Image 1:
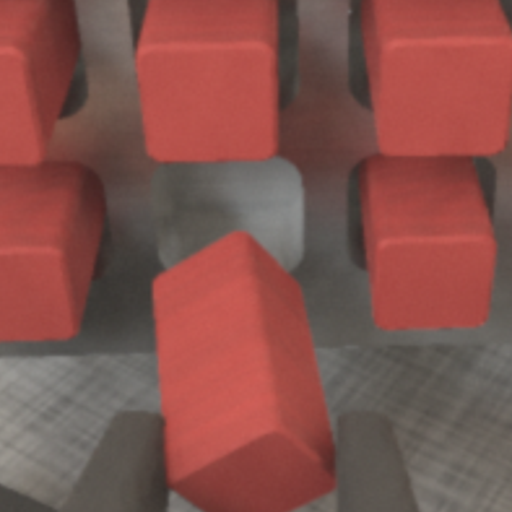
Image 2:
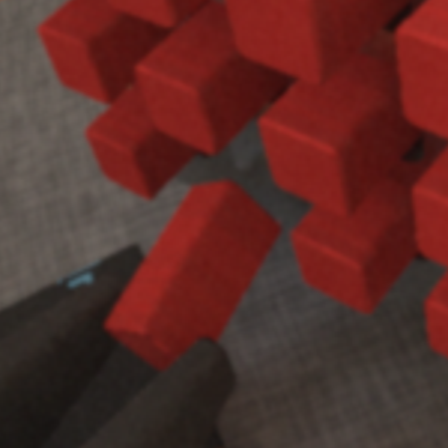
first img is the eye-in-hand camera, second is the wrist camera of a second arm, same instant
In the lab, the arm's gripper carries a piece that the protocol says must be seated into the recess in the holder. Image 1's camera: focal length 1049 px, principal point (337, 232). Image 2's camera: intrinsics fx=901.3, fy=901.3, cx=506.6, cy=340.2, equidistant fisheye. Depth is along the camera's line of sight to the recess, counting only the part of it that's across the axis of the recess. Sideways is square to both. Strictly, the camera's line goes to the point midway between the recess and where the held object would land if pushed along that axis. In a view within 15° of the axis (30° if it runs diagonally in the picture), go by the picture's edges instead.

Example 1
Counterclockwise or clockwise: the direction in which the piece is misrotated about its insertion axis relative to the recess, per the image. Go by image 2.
counterclockwise
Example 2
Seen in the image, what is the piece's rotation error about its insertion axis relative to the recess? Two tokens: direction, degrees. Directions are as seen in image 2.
anticlockwise 31
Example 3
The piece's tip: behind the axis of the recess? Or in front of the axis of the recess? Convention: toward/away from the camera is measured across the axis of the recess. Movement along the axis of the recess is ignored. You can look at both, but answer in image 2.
behind
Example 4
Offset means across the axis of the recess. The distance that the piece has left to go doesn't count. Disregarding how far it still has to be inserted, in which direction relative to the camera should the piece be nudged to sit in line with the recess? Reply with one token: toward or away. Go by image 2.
toward
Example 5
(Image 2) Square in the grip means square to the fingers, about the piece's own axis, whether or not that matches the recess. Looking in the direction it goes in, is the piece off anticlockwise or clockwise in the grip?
anticlockwise
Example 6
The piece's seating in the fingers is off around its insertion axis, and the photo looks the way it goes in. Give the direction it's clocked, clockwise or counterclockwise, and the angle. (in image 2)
counterclockwise, 31°
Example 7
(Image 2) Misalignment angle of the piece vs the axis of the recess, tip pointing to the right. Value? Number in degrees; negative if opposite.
-9
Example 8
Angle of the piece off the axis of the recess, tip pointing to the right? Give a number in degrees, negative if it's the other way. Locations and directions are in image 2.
-9
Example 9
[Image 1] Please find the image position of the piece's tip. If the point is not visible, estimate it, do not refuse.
(227, 284)
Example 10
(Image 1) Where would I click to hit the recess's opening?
(228, 219)
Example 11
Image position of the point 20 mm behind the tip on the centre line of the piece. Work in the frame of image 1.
(244, 400)
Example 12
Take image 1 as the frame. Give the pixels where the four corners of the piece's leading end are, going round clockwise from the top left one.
(152, 280), (241, 227), (299, 288), (215, 336)
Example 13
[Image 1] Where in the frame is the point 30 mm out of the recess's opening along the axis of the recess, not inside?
(219, 368)
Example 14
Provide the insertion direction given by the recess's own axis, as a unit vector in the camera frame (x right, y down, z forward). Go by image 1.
[-0.05, -0.59, 0.81]
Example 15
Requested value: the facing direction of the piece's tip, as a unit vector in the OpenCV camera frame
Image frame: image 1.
[-0.18, -0.65, 0.74]
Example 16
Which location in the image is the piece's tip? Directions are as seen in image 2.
(237, 206)
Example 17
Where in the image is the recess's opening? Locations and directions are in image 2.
(267, 158)
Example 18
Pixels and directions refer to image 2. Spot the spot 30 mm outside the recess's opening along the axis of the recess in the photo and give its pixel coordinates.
(164, 271)
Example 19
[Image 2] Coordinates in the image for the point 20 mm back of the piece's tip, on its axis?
(183, 294)
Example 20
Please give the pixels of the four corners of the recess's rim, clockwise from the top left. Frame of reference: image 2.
(216, 102), (300, 139), (318, 212), (239, 175)
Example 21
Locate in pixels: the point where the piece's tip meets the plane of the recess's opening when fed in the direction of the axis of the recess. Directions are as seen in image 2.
(271, 170)
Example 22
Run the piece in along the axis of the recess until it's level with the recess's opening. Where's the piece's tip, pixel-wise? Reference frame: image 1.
(230, 238)
